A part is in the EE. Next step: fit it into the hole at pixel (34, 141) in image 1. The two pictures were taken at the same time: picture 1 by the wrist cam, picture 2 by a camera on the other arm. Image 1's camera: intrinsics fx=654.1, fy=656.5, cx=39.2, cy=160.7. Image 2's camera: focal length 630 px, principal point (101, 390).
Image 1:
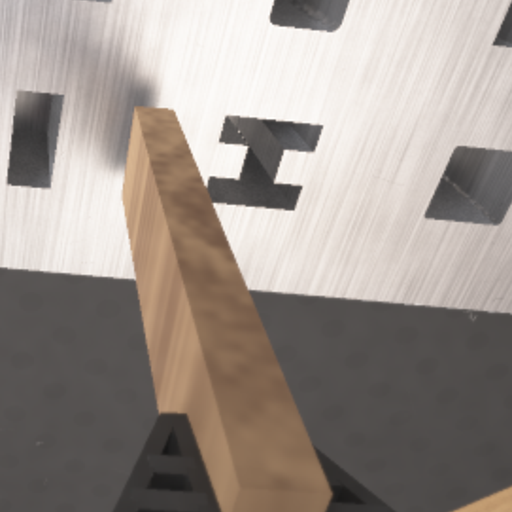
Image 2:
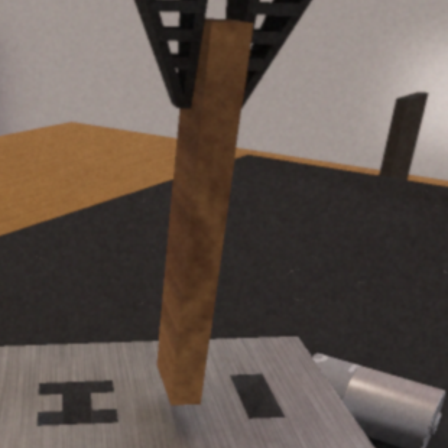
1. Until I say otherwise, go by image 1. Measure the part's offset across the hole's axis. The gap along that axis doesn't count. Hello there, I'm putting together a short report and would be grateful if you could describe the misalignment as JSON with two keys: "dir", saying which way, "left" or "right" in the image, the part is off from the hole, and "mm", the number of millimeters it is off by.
{"dir": "right", "mm": 27.6}

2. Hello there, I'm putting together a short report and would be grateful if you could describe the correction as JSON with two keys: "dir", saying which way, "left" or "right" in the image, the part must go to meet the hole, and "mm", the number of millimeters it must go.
{"dir": "left", "mm": 27.6}

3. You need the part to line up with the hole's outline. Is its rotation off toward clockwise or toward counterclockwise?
It's off toward counterclockwise.

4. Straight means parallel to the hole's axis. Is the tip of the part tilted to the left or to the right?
The tip is tilted to the right.

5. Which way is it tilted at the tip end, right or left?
right

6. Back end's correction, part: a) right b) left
a
